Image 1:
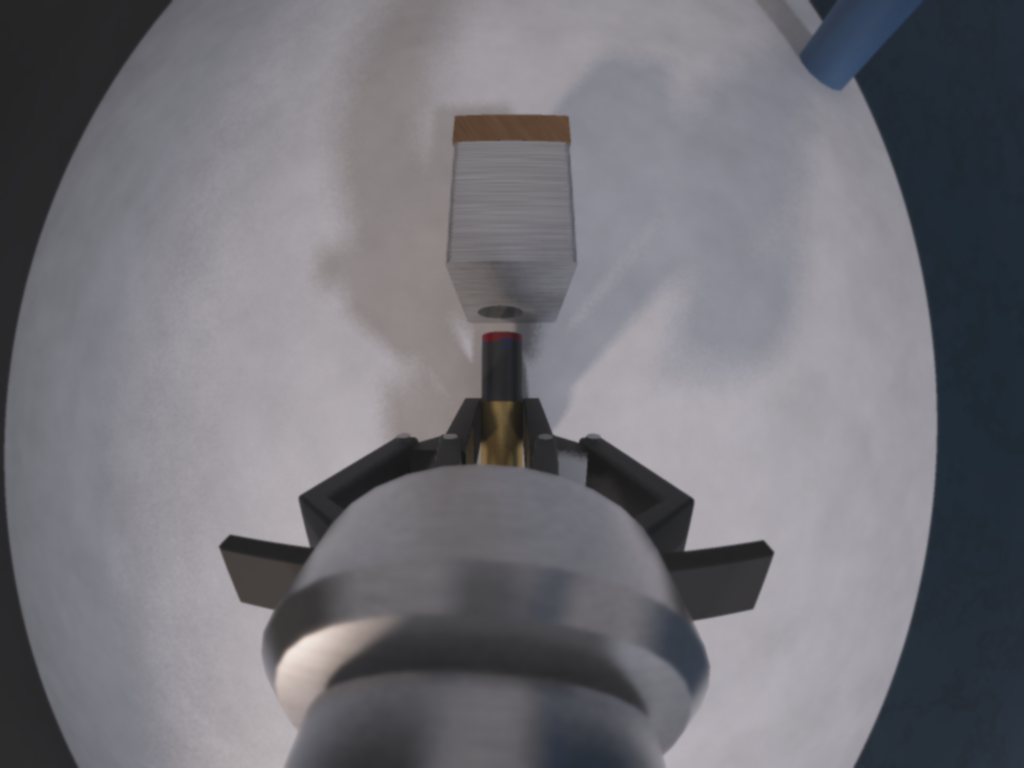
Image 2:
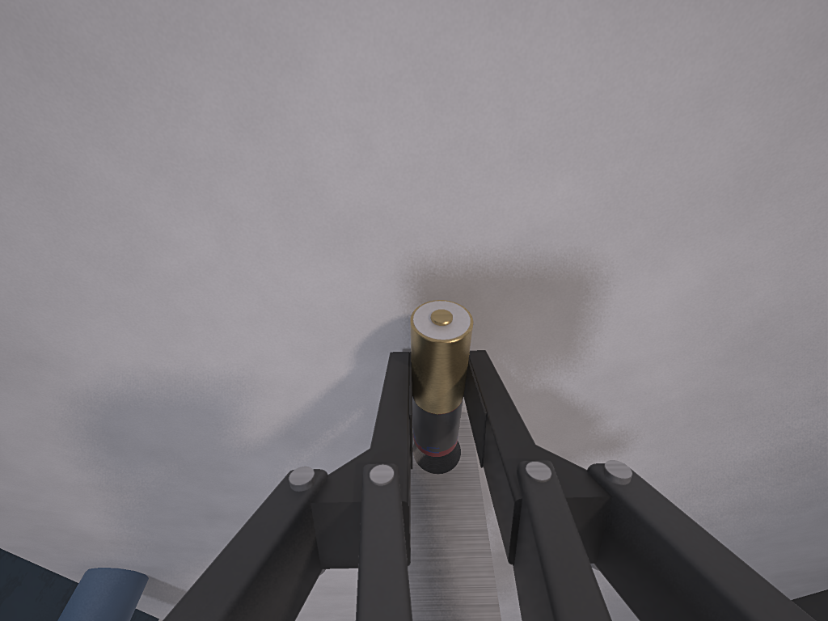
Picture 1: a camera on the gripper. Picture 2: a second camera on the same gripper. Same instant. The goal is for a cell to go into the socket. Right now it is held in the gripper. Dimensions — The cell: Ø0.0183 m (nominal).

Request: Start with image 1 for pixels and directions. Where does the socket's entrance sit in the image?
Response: (500, 312)
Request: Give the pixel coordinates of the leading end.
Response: (502, 335)
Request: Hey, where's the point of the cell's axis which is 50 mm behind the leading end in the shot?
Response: (501, 448)
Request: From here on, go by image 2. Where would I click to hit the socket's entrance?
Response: (436, 449)
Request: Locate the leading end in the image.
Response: (435, 435)
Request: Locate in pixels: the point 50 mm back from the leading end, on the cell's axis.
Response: (439, 353)
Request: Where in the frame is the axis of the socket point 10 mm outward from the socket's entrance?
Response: (437, 437)
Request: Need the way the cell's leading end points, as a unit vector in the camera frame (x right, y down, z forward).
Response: [0.01, 0.75, 0.66]
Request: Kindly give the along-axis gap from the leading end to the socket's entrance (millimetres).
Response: 10.7 mm
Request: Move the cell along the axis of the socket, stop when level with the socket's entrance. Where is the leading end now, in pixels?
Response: (434, 448)
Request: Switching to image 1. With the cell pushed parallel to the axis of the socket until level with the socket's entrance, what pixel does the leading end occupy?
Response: (502, 312)
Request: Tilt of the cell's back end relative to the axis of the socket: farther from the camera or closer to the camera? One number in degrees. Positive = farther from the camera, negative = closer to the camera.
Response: 0
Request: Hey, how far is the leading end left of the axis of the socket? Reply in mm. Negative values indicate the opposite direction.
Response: -0.9
